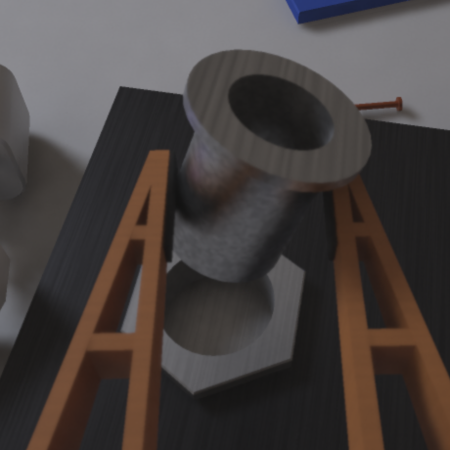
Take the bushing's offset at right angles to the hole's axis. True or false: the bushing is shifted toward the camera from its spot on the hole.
True

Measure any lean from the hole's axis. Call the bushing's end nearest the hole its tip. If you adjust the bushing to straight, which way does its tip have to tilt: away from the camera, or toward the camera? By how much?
Away from the camera, 8 degrees

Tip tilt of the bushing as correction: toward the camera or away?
As correction, the tip should be tilted 8° away from the camera.

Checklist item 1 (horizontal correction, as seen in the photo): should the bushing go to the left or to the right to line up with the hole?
Left

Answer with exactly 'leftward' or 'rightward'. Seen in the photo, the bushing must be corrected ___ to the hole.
leftward

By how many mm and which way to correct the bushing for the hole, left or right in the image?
2.8 mm left

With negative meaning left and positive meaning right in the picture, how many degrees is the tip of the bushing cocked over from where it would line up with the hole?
-21°

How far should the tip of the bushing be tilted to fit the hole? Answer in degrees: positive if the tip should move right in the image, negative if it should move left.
+21°
